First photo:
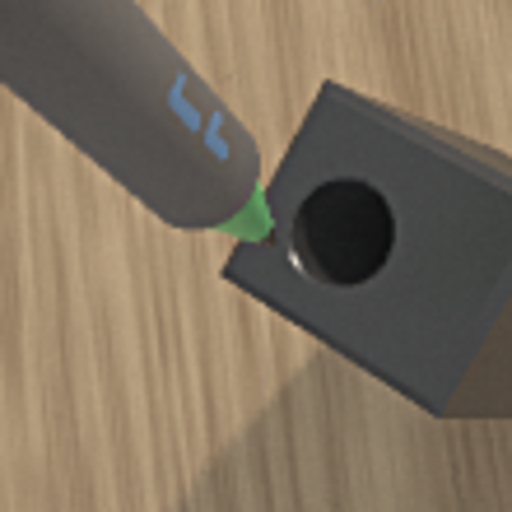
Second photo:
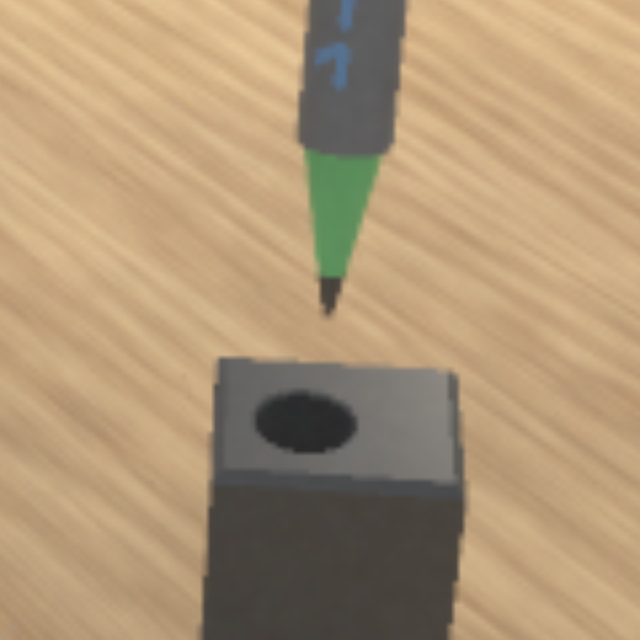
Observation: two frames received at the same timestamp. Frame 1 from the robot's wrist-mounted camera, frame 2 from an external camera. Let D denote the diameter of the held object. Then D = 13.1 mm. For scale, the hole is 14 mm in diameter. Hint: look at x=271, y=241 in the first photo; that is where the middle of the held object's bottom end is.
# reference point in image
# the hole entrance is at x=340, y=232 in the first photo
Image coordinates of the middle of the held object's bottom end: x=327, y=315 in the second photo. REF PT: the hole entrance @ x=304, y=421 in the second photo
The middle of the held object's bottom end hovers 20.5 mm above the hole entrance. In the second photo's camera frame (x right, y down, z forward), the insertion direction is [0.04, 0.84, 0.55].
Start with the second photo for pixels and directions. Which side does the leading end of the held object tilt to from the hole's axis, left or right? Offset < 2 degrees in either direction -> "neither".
neither
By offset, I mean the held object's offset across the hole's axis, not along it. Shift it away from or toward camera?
Away
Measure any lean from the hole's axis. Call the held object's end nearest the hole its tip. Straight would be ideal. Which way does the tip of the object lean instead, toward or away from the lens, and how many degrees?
Toward the lens, 14°
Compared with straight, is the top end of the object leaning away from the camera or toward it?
Away
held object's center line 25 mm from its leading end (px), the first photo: x=201, y=172
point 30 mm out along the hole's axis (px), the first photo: x=231, y=207
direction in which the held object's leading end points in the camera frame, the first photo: [0.45, 0.32, 0.83]
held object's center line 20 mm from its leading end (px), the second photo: x=340, y=179
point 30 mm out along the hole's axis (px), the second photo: x=318, y=248
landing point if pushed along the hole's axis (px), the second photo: x=318, y=432
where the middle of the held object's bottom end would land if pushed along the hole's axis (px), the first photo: x=342, y=256
